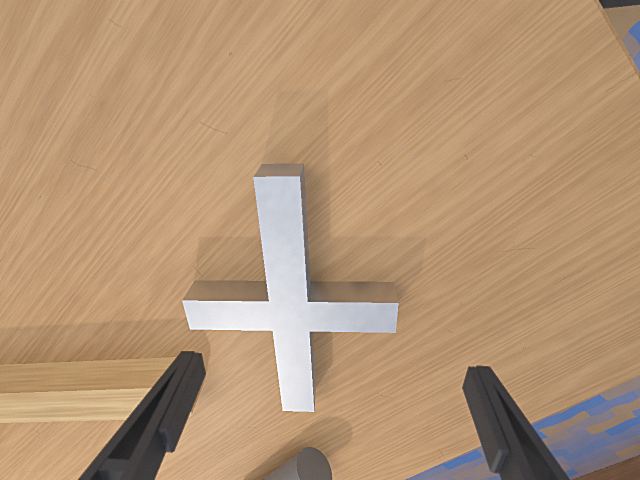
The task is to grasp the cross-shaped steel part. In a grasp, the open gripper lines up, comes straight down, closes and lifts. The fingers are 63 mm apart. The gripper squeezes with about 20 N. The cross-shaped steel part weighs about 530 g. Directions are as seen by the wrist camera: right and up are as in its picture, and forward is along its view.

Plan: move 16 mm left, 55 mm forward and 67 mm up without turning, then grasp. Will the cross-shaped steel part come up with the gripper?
No.
